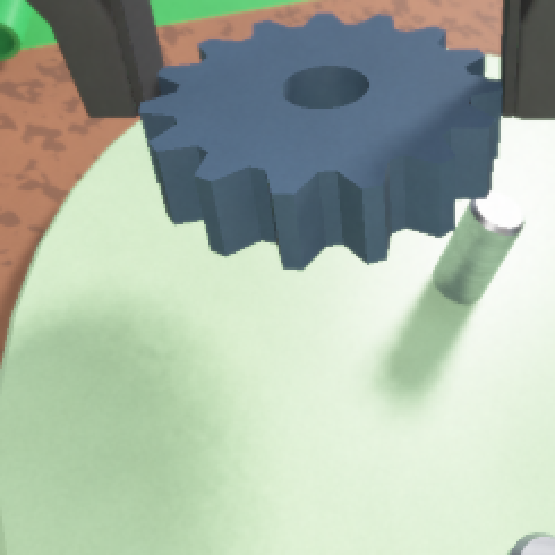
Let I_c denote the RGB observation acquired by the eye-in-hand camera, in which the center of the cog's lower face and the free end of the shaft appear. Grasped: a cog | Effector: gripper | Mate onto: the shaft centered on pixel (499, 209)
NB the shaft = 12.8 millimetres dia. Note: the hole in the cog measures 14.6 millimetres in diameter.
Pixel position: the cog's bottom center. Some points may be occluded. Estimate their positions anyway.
[331, 155]
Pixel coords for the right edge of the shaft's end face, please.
[521, 219]
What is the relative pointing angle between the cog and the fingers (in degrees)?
0°
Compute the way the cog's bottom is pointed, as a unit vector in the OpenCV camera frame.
[-0.01, 0.83, 0.56]
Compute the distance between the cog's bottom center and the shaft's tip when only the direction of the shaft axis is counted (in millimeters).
12.1 mm
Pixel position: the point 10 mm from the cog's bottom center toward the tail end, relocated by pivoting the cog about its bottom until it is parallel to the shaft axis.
[348, 112]
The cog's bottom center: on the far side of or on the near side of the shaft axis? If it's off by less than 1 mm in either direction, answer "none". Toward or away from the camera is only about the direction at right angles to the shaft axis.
near side
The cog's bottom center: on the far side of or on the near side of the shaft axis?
near side
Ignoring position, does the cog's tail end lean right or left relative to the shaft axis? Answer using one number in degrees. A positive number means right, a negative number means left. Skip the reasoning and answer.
-21
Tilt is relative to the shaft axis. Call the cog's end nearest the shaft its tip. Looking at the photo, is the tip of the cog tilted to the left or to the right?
To the right.
